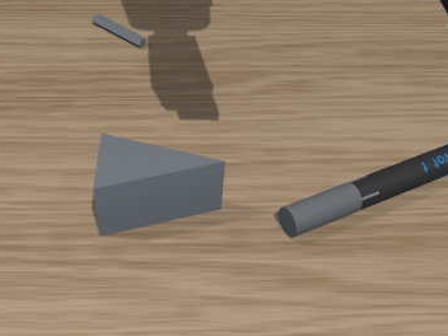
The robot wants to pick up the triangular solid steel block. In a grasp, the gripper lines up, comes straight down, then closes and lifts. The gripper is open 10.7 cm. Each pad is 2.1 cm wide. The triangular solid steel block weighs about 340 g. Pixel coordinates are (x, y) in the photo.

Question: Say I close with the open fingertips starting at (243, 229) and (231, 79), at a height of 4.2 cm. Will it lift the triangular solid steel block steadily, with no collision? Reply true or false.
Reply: false
